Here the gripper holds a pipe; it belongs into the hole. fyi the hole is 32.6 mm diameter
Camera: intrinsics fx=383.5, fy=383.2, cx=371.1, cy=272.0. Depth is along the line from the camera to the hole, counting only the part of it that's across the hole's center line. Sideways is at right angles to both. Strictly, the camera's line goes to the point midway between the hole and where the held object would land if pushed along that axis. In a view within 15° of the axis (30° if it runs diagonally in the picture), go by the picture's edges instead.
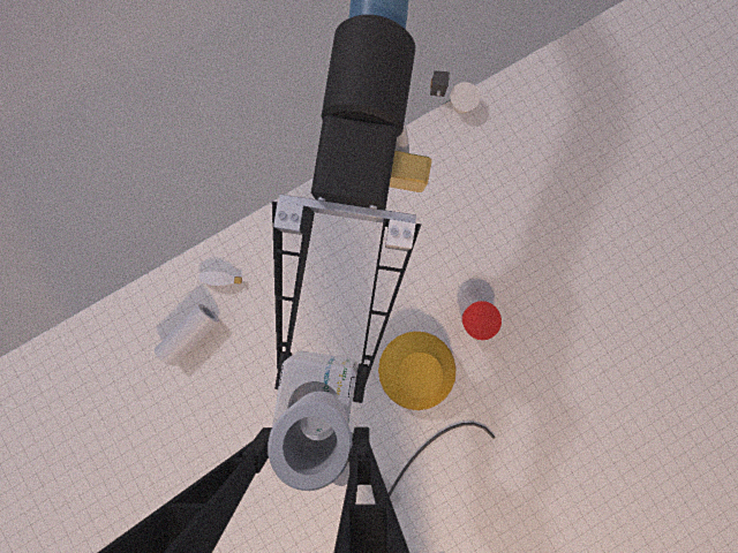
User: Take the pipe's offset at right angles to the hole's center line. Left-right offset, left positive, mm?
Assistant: -5 mm

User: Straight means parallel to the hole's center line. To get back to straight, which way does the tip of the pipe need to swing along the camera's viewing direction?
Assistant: Toward the camera

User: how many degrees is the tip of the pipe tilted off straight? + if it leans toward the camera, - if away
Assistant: -13°

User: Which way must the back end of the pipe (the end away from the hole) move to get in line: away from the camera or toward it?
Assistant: Away from the camera
